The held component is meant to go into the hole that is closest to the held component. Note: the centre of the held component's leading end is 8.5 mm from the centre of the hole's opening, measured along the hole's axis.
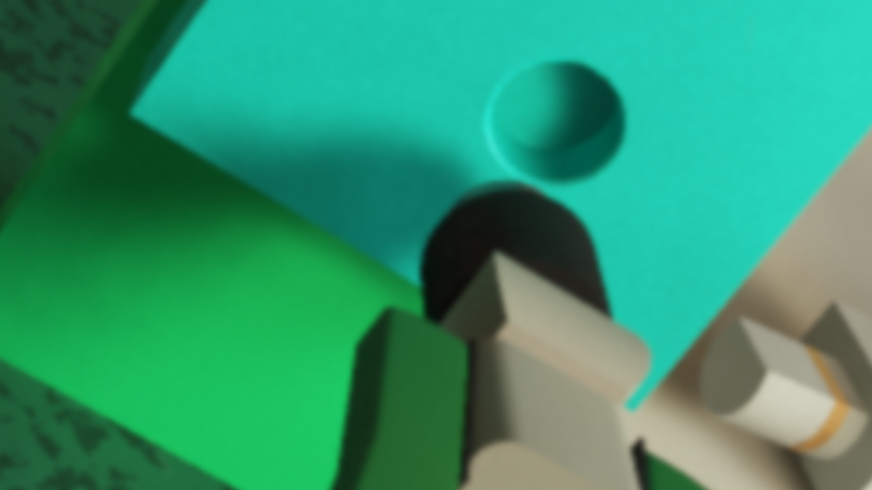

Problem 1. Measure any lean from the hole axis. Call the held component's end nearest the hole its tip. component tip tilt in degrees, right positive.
-3
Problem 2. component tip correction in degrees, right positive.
3
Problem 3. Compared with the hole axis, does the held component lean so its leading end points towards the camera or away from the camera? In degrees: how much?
away, 1°
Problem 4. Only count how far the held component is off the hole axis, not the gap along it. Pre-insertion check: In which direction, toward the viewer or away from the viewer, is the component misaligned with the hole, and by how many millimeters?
Away from the viewer, 6.7 mm
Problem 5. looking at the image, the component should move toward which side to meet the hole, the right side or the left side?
the right side
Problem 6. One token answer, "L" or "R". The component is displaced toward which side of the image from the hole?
L
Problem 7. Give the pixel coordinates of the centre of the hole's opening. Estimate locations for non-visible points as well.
[556, 123]
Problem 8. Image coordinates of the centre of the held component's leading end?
[502, 233]
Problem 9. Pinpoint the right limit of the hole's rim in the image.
[623, 120]
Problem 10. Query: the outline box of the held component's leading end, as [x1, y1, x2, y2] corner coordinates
[444, 179, 561, 285]
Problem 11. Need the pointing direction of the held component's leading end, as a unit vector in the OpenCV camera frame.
[-0.10, -0.42, 0.90]
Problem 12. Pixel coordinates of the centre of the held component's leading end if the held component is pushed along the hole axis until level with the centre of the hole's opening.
[501, 192]
